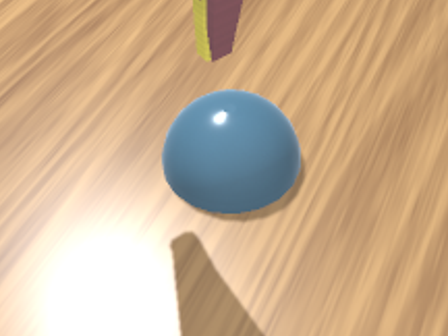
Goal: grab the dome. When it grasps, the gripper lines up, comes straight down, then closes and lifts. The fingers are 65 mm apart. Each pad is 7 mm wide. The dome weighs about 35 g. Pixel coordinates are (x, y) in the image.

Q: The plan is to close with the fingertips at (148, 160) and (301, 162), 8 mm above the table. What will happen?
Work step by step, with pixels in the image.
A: Way in: clear.
The fingers overlap it by 22 mm from their tips.
Width at the pads: 57 mm
Once gripped, the pads press on it about 15° from head-on.
Weight: about 35 g
Center of mass: (230, 140), 9 mm horizontally from the middle of where it's gripped
The pads can hold that.
Answer: It's held firmly, and lifts cleanly.
